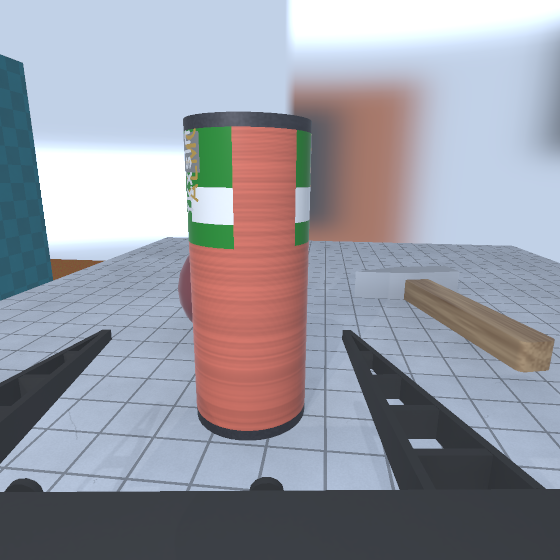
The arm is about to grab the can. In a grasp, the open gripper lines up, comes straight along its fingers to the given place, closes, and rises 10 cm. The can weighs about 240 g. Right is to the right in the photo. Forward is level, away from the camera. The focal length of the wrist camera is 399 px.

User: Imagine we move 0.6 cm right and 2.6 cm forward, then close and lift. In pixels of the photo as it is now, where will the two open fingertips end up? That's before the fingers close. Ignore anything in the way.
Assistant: (147, 312) and (346, 312)

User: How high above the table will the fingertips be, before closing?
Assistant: 5.2 cm

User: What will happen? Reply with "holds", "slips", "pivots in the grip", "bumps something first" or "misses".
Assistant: holds
